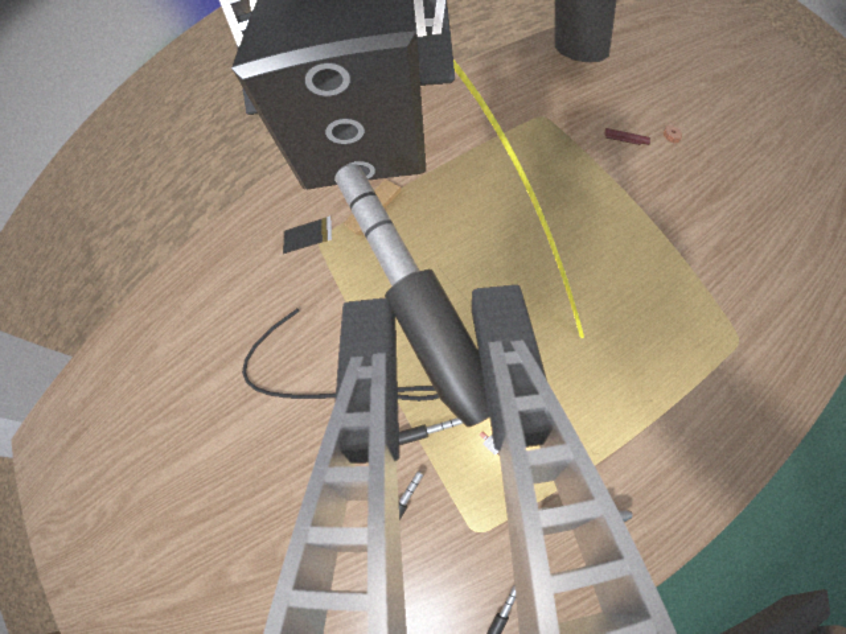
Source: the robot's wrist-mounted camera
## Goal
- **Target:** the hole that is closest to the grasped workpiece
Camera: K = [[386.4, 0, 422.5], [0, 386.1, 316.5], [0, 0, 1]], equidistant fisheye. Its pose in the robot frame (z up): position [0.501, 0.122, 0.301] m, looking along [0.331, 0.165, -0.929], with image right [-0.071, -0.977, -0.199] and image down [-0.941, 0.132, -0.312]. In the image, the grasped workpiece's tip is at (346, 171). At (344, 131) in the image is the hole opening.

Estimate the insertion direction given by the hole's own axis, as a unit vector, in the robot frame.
[0.99, 0.00, 0.11]
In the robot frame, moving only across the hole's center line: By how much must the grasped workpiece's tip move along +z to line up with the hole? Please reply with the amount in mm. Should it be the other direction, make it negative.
-1.9
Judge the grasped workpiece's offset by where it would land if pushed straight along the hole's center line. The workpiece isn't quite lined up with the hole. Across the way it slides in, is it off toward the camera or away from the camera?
toward
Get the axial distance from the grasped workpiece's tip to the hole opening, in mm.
13.9
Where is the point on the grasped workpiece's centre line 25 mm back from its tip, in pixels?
(397, 262)
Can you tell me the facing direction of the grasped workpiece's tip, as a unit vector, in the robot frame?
[0.90, 0.38, 0.22]
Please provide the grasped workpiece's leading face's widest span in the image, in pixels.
20
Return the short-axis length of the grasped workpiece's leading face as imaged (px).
11
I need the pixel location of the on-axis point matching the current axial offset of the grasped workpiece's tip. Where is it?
(344, 176)
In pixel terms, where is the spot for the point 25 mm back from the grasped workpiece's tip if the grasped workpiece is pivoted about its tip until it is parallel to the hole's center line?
(348, 275)
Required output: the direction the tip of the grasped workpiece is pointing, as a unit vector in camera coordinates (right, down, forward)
[-0.48, -0.87, 0.16]
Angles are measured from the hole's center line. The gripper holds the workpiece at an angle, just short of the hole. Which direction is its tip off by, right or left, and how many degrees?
Left, 23.3 degrees
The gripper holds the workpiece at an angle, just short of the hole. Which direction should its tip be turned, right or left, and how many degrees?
Right, 23.3 degrees
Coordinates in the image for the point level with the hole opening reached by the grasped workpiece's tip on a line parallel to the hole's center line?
(346, 125)
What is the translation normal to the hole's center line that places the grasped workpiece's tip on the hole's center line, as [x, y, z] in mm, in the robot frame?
[0.2, 1.2, -1.9]
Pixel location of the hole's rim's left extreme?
(331, 132)
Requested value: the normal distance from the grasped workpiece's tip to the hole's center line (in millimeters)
2.2
